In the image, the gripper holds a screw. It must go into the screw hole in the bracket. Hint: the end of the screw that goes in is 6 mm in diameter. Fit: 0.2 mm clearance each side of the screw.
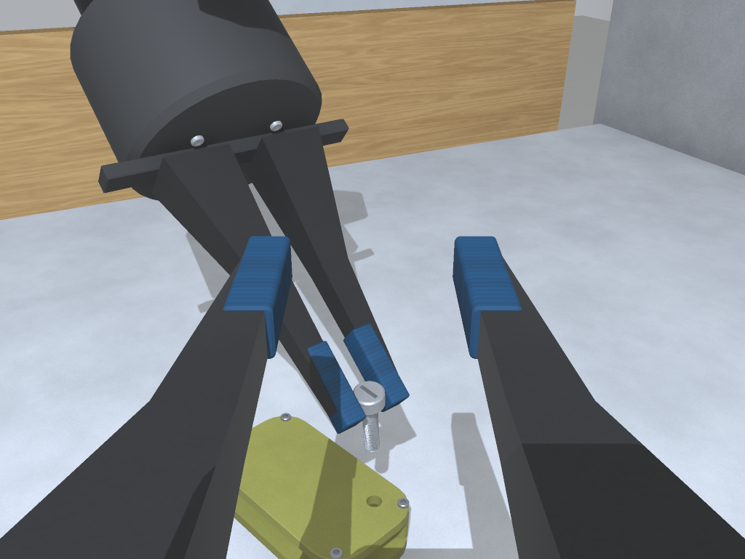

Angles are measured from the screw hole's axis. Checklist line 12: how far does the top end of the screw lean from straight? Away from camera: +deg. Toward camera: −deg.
-10°
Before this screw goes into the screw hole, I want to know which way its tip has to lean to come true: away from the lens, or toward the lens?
Toward the lens
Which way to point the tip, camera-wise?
Toward the camera.
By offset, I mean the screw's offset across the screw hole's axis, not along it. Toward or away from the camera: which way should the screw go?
Away from the camera
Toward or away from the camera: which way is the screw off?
Toward the camera
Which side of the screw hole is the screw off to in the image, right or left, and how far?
Left, 2 mm
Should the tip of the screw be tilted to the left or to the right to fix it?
The tip should be tilted to the left.
